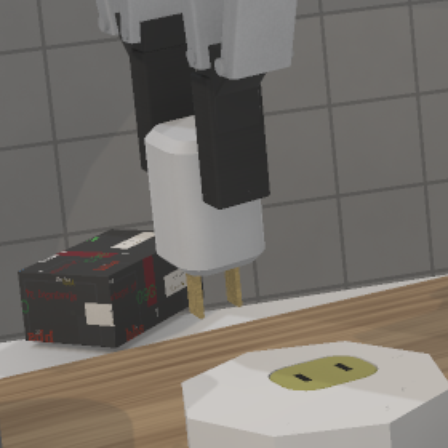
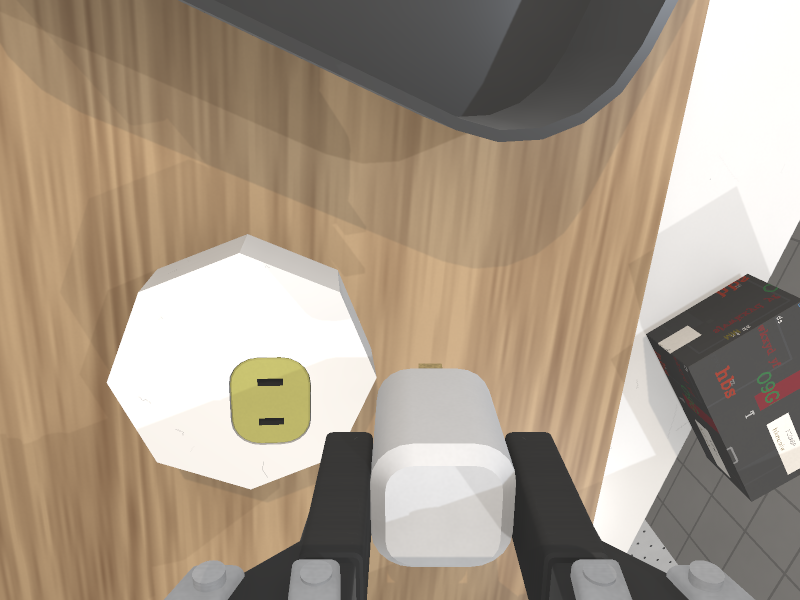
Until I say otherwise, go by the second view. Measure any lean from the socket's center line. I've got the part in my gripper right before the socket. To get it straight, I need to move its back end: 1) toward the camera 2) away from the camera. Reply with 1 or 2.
2
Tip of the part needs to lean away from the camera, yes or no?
No
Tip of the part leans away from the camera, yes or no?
Yes
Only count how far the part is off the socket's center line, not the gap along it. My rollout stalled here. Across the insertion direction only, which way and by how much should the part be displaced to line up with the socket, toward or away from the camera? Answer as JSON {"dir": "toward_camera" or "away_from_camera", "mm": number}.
{"dir": "away_from_camera", "mm": 5.0}
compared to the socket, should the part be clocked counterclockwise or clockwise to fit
clockwise
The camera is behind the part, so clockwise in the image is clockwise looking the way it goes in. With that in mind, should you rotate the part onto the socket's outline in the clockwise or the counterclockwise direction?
Rotate it in the clockwise direction.
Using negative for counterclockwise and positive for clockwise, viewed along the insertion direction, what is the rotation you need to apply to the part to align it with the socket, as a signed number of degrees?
+2°
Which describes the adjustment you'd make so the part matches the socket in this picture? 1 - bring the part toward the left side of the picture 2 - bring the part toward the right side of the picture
1
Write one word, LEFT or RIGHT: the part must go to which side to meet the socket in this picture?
LEFT
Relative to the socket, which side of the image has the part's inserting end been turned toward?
Right
